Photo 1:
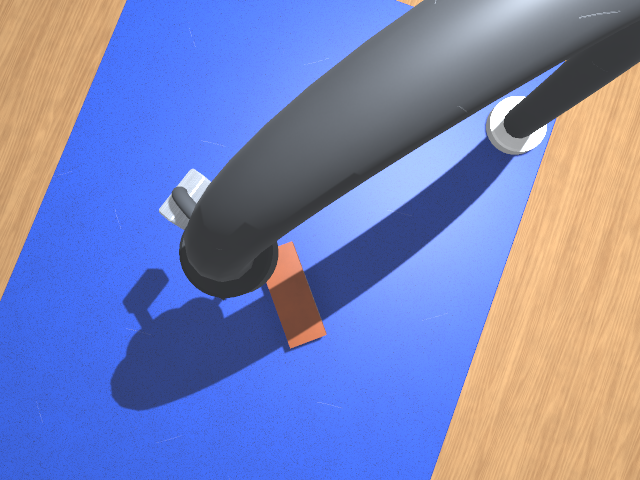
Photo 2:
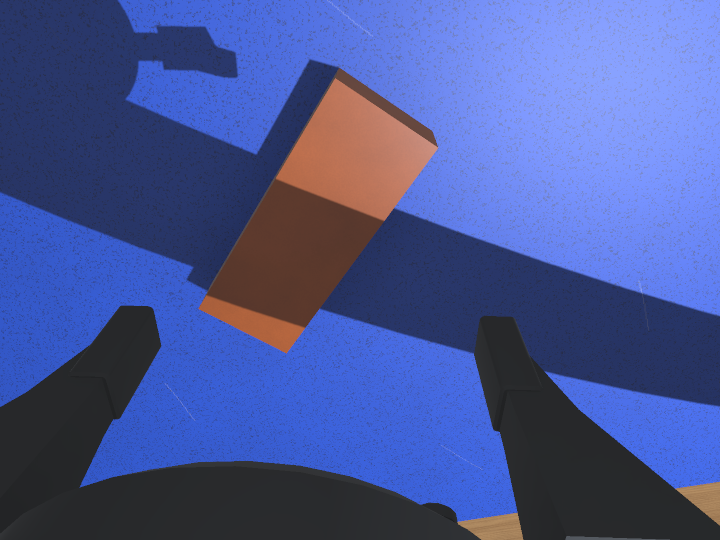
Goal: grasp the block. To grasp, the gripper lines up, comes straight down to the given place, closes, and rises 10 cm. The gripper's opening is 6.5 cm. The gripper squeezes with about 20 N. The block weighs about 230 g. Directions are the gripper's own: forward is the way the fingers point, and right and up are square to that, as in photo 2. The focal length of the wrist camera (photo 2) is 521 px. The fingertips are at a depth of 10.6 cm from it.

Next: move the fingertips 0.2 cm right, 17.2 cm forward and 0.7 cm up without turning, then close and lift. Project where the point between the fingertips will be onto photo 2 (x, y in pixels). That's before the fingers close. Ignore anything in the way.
(355, 107)

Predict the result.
It slips out as the fingers close.

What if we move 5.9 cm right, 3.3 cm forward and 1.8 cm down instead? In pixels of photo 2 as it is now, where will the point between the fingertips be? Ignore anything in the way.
(544, 320)

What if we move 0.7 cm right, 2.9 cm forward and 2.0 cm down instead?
(356, 327)

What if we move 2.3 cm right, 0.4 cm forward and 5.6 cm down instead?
(409, 497)

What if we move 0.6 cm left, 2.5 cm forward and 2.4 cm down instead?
(303, 348)

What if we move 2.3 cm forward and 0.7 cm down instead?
(326, 298)

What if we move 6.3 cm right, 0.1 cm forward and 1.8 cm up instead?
(655, 260)

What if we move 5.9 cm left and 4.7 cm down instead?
(84, 477)
